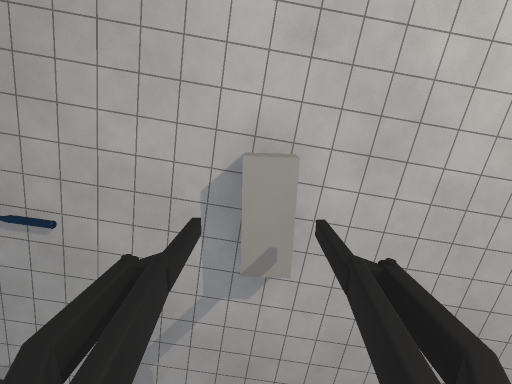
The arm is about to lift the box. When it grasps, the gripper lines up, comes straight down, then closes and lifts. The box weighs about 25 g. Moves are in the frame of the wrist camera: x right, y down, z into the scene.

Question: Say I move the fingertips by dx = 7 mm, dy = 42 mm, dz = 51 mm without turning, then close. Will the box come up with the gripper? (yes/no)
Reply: yes

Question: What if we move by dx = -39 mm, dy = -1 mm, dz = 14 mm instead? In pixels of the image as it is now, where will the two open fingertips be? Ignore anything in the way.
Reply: [153, 221] and [258, 223]

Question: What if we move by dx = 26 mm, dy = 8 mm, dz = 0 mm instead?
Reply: [239, 238] and [353, 240]

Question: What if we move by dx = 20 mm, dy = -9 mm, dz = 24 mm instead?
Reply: [233, 210] and [333, 211]

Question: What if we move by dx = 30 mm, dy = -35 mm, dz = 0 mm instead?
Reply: [244, 175] and [359, 176]

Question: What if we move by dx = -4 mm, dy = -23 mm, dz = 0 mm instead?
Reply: [195, 192] and [310, 194]

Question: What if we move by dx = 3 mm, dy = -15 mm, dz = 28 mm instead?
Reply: [213, 202] and [310, 204]
